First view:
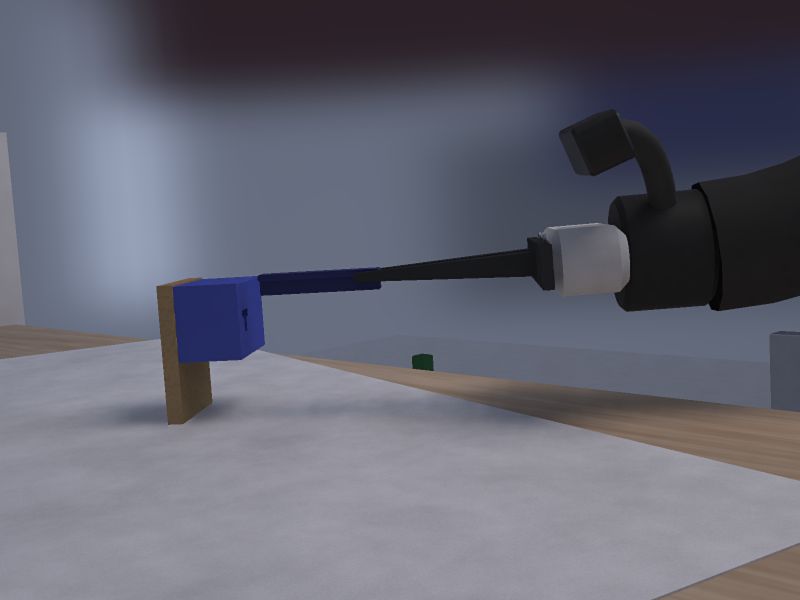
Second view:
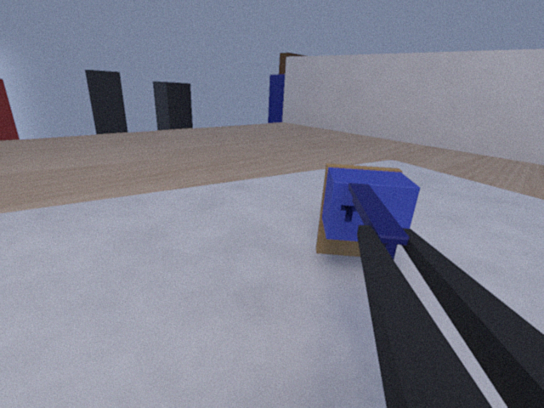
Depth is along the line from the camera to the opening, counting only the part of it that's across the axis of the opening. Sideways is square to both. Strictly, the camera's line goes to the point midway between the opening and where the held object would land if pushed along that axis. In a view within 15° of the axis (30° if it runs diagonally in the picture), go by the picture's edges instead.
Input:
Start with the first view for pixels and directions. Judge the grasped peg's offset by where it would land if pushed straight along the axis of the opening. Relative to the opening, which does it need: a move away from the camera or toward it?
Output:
away

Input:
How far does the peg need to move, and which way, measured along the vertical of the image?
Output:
18.9 mm toward the bottom

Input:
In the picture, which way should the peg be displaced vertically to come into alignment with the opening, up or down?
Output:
Down

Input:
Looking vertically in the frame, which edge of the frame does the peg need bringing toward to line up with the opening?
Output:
The bottom edge
